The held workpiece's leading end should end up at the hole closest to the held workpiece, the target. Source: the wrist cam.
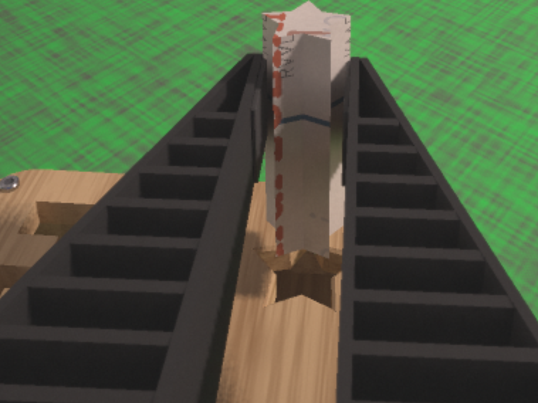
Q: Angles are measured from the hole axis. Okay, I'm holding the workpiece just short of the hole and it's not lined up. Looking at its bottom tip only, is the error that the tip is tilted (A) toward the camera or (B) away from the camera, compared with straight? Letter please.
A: A
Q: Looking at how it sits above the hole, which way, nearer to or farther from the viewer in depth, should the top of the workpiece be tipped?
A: Toward the viewer
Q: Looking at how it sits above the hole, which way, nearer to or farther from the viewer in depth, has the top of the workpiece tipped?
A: Away from the viewer
